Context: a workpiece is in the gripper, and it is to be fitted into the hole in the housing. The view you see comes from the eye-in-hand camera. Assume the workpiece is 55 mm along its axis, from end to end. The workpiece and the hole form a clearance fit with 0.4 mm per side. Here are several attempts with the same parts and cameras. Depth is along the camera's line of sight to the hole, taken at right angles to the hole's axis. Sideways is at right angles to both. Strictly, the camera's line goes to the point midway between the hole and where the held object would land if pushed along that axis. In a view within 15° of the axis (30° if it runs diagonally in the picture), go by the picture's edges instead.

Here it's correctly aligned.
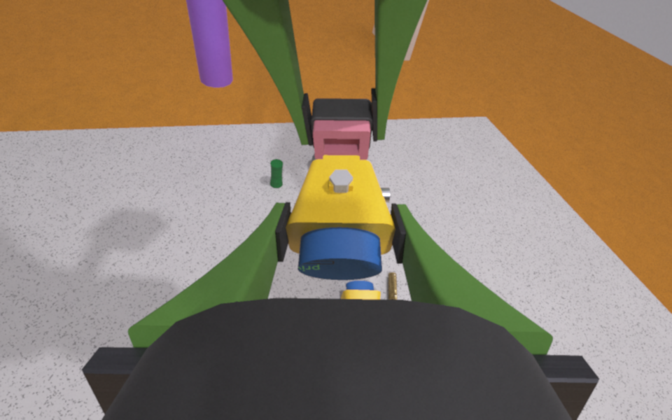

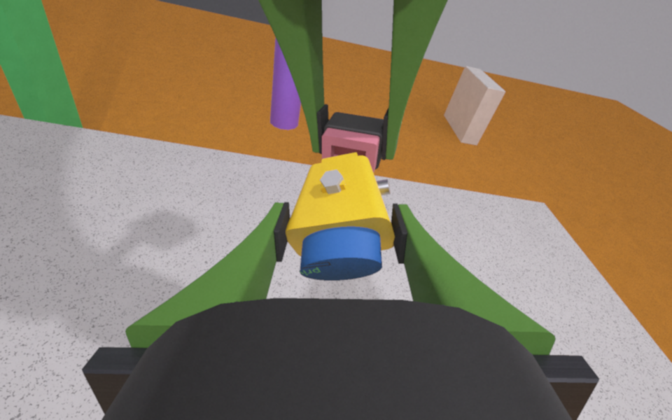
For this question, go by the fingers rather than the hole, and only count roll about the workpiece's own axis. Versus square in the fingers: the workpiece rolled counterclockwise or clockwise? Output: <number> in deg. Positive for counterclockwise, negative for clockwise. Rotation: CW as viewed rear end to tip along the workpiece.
+16
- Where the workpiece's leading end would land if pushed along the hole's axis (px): [346, 152]

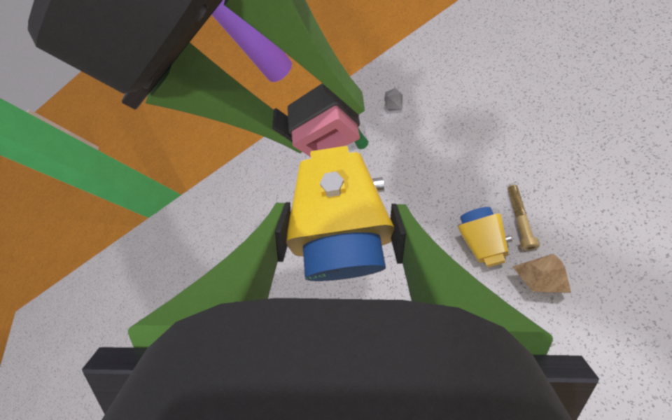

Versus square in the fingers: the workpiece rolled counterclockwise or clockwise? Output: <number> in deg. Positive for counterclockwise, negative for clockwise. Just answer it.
+6
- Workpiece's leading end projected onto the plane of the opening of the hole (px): [328, 138]

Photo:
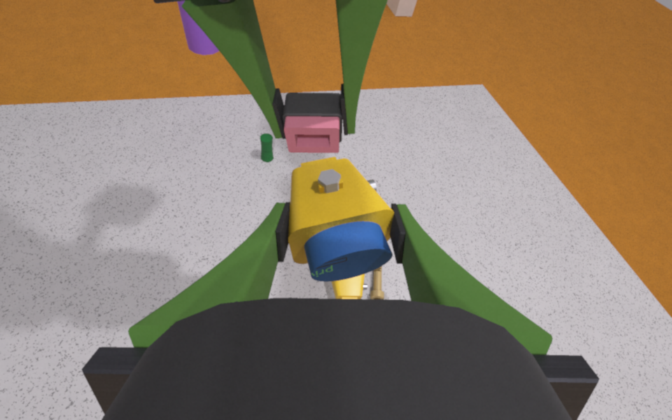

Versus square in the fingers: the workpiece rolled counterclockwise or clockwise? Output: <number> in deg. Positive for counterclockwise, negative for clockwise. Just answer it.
+1
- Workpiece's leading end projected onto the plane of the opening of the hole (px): [320, 136]
